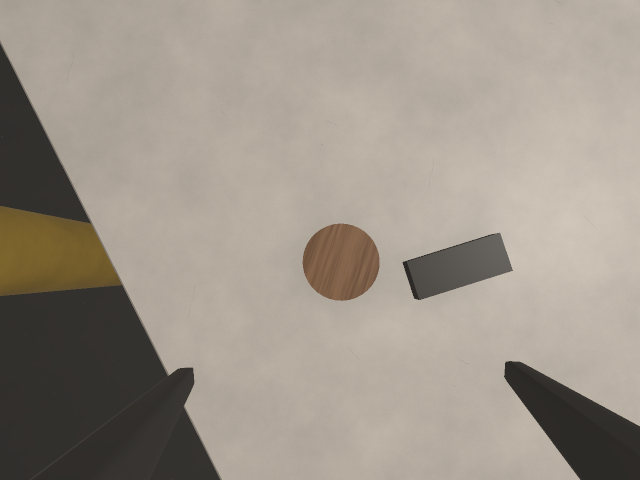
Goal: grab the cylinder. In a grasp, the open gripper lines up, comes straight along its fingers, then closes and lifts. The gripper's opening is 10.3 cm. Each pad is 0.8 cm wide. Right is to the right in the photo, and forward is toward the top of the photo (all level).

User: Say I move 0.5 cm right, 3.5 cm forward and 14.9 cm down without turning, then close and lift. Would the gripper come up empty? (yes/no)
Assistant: no

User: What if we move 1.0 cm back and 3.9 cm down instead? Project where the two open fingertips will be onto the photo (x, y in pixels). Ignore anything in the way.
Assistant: (221, 375) and (462, 370)

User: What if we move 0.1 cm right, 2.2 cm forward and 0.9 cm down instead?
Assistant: (206, 306) and (493, 301)
